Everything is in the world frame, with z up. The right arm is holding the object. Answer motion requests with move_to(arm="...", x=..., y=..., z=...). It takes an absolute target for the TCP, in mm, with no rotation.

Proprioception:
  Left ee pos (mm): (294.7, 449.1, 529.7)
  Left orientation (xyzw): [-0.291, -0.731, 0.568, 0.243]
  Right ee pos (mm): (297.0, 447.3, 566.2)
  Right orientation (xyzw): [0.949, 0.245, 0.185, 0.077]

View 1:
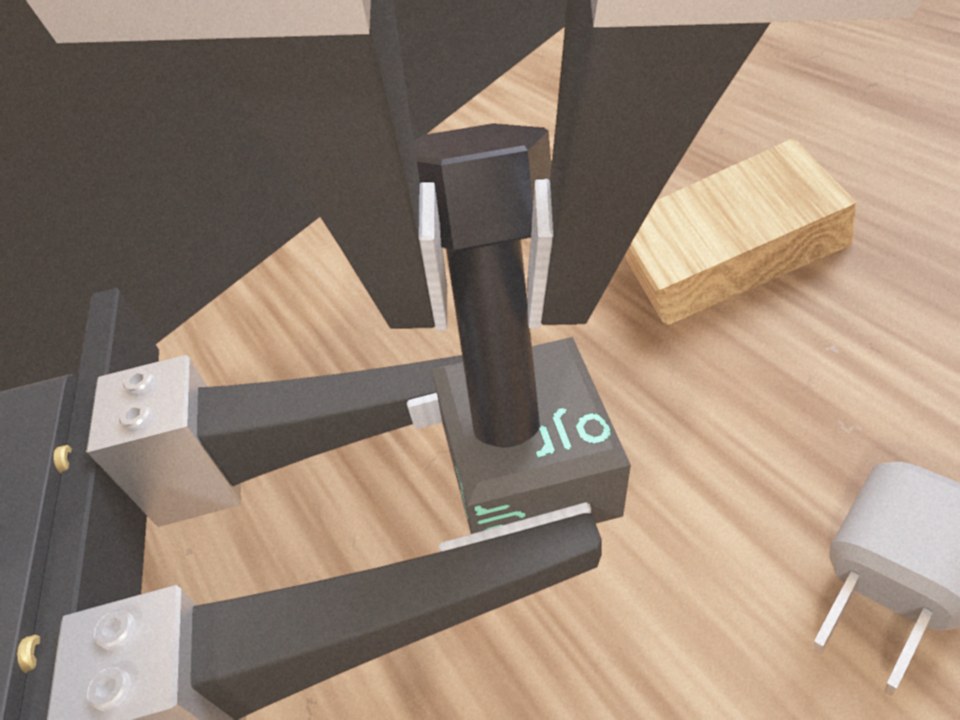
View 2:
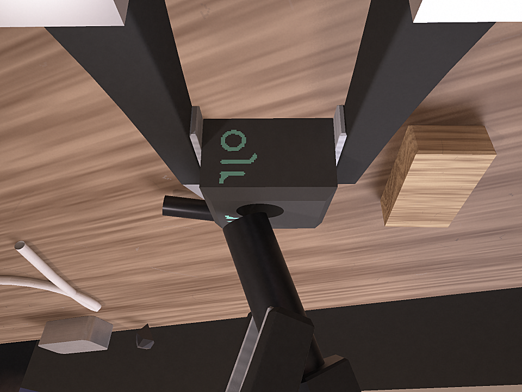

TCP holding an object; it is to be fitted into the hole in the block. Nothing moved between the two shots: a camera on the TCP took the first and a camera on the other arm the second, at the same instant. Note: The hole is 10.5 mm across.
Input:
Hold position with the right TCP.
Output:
move_to(arm="right", x=297.0, y=447.3, z=566.2)

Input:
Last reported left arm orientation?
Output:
[-0.291, -0.731, 0.568, 0.243]
